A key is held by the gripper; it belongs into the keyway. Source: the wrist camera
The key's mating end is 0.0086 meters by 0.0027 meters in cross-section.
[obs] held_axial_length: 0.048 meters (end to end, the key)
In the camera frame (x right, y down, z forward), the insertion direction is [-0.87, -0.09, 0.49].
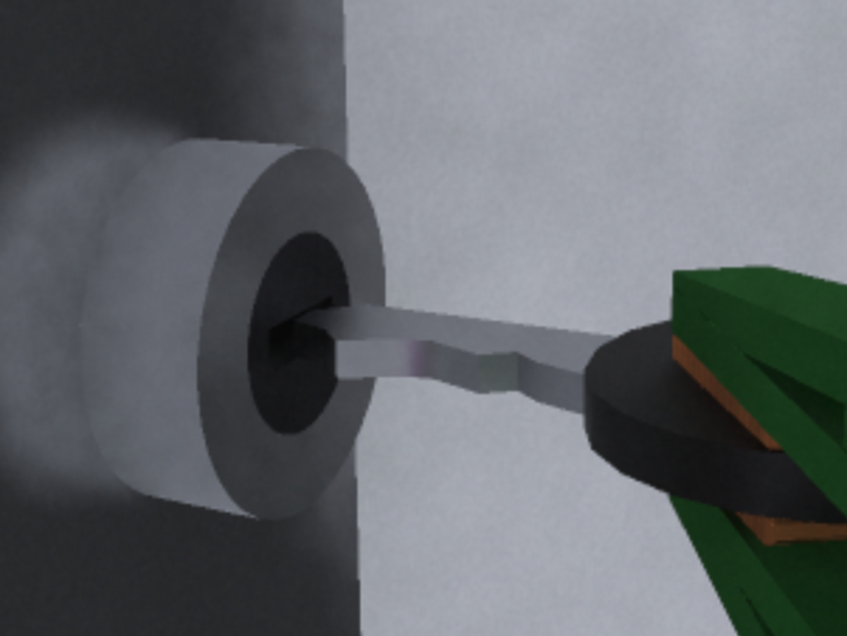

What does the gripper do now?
It's lined up and straight, so guide it straight in.

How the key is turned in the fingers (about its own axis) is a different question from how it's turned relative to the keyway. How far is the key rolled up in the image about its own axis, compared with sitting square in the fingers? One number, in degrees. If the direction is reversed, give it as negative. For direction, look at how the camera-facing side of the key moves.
0.0
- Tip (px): (303, 333)
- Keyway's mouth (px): (301, 333)
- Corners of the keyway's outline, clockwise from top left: (267, 329), (331, 295), (333, 336), (269, 373)
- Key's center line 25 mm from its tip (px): (643, 381)
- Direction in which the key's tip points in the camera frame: [-0.87, -0.09, 0.49]
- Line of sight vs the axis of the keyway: 61.0°
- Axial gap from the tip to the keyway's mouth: 0.2 mm
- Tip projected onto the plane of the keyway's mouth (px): (301, 333)
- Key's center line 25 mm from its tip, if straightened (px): (643, 381)
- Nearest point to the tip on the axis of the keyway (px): (303, 333)
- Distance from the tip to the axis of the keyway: 0.0 mm
